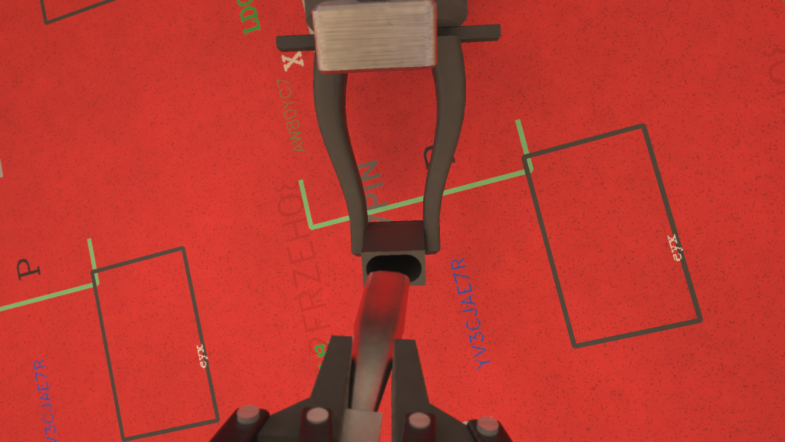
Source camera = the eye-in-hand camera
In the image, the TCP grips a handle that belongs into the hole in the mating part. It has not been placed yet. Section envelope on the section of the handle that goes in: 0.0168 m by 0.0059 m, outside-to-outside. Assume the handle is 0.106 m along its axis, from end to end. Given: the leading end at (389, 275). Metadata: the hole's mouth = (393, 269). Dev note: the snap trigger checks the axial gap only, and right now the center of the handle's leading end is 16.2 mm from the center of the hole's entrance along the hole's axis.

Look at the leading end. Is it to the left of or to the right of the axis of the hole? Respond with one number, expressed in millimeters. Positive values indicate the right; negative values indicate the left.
-1.6
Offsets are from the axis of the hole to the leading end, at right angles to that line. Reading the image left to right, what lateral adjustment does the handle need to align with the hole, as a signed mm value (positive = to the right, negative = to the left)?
+1.6 mm
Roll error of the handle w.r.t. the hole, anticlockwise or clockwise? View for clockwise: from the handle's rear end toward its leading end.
Clockwise
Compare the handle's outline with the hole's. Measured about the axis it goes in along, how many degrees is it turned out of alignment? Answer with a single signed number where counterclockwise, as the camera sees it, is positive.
-6.4 degrees
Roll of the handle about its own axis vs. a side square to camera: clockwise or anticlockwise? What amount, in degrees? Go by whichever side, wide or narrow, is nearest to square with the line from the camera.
Anticlockwise, 6.8 degrees
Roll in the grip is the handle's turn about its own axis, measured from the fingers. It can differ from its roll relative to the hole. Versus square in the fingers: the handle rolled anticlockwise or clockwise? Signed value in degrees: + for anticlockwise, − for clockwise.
+0.2
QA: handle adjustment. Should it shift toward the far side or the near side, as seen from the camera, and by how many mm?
Far side, 4.4 mm
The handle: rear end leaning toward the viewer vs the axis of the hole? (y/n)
No
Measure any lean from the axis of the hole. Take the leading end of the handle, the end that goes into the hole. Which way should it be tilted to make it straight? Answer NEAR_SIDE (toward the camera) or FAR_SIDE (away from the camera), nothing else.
FAR_SIDE
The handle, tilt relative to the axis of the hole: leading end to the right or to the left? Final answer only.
Right
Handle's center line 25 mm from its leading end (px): (383, 306)
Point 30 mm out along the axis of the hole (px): (391, 301)
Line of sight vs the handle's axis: 26.9 degrees
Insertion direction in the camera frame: [0.03, -0.32, 0.95]
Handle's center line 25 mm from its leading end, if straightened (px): (386, 304)
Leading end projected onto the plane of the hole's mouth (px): (390, 259)
